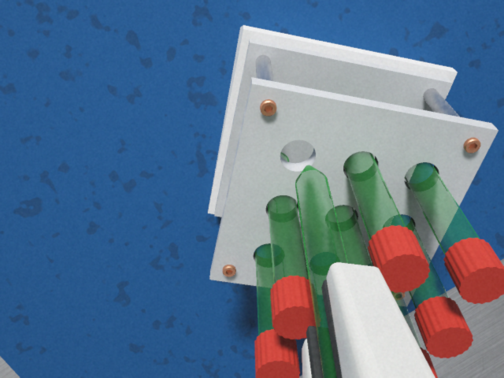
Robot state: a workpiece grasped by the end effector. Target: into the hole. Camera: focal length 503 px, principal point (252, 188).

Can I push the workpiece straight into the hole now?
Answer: Not yet. Shift the workpiece 2 mm left and 3 mm towards the camera. Then push it straight in.
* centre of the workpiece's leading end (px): (308, 168)
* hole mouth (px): (297, 155)
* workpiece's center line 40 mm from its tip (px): (328, 268)
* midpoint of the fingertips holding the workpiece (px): (337, 308)
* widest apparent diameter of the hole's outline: 36 px
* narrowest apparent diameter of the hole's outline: 31 px
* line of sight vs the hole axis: 30 degrees
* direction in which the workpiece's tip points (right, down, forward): [-0.01, -0.56, 0.83]
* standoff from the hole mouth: 3 mm
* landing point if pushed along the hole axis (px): (307, 162)
